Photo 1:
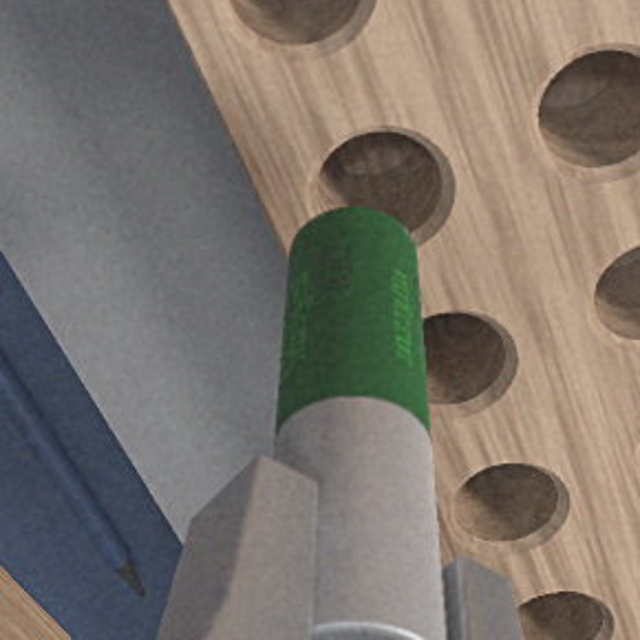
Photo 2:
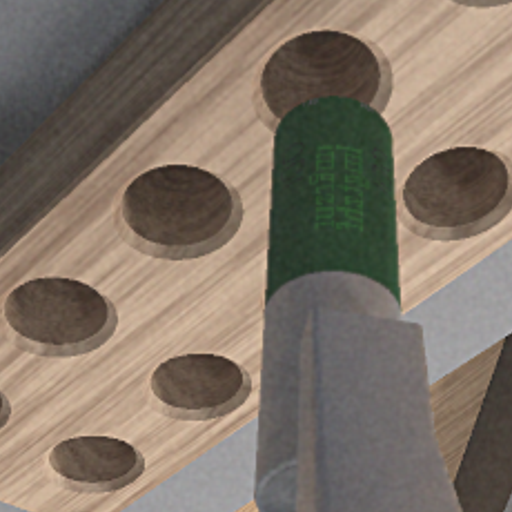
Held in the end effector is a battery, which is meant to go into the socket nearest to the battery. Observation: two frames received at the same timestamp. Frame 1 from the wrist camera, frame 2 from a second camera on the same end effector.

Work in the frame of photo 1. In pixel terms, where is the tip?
[353, 256]
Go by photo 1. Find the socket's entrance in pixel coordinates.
[380, 193]
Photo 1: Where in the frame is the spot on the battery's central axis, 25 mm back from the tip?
[352, 381]
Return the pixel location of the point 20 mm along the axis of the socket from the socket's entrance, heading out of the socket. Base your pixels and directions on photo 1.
[393, 260]
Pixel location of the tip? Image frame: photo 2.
[333, 143]
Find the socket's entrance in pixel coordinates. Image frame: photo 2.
[322, 89]
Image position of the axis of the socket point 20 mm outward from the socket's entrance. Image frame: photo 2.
[337, 167]
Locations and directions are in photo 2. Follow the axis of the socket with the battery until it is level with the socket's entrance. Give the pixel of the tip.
[317, 59]
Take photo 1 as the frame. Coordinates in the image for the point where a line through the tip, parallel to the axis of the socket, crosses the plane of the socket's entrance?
[343, 185]
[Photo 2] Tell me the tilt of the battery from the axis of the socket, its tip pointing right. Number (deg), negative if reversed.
7
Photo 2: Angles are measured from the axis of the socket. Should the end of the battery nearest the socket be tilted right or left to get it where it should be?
left
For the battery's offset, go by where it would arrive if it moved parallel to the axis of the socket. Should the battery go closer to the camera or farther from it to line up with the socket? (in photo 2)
Farther
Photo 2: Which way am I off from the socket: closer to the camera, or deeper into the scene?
Closer to the camera.
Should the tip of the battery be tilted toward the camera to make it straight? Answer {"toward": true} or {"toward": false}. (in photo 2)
{"toward": true}
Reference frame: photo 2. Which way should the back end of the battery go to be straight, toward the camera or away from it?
Away from the camera, by 2°.
